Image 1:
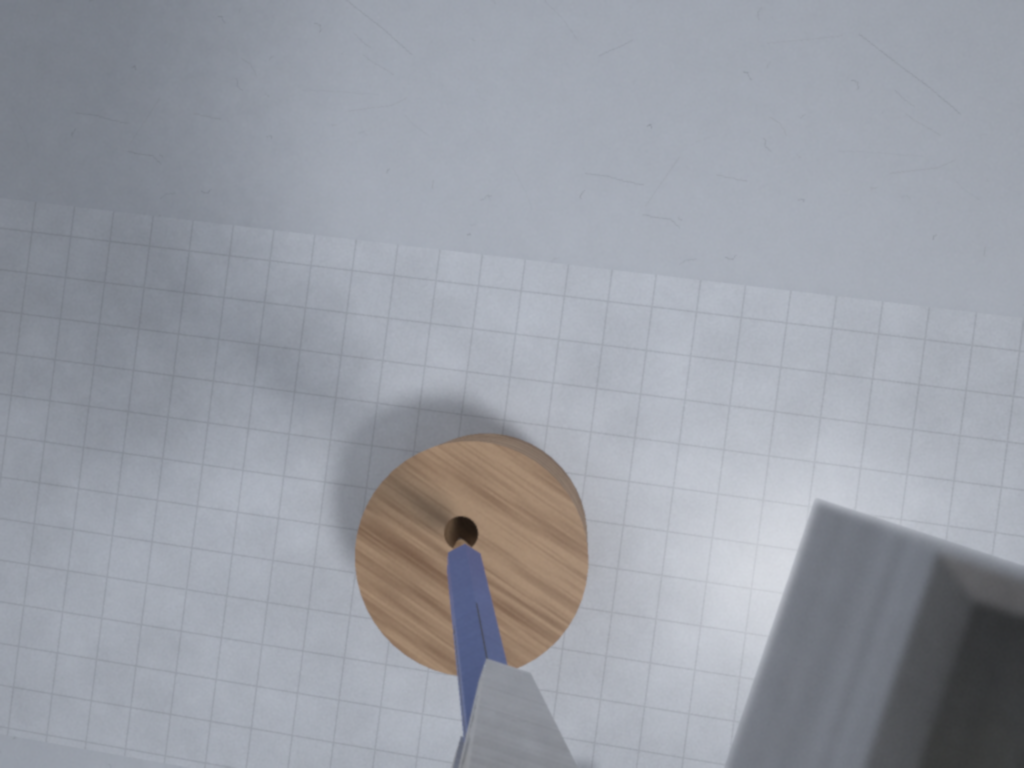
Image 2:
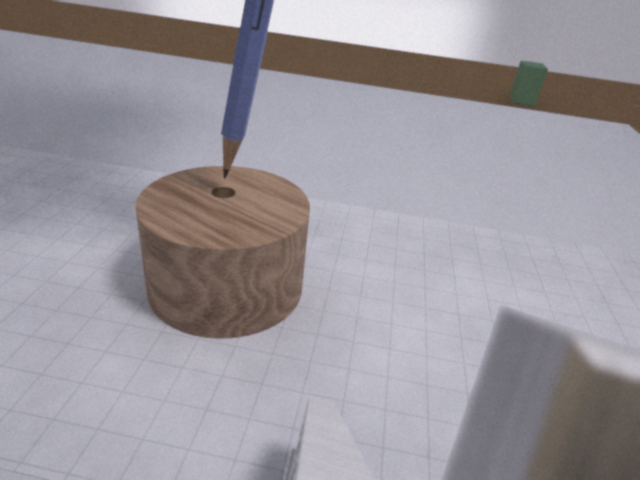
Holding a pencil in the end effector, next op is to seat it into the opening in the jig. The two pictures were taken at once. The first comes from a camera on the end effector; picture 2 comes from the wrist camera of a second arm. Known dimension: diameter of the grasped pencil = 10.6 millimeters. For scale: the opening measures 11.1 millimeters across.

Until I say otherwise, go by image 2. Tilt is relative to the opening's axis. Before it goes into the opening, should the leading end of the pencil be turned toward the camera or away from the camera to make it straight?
toward
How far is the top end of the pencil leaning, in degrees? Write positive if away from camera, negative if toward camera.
-8°
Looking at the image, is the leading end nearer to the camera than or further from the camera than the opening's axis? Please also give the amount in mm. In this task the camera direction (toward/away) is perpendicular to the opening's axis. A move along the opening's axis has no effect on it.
nearer, 1 mm
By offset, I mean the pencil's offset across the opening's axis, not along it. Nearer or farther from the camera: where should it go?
farther
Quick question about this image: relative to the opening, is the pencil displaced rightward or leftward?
It's displaced rightward.
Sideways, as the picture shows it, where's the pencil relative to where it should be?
Too far right
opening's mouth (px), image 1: x=461, y=533
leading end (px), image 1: x=459, y=539
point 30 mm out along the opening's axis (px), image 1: x=445, y=552
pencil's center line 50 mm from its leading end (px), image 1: x=469, y=597
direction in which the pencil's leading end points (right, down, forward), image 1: [-0.11, -0.10, 0.99]
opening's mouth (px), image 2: x=223, y=192
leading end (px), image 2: x=224, y=177
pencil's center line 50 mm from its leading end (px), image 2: x=245, y=71
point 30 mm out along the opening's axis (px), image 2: x=222, y=129
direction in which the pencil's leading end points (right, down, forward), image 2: [-0.29, 0.74, 0.61]
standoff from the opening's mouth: 8 mm
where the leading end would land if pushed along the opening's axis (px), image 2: x=224, y=193
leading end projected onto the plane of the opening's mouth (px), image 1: x=463, y=535
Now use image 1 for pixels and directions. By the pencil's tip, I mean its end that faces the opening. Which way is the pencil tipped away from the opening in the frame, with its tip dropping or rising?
rising
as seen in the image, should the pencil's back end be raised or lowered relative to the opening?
it should be raised.
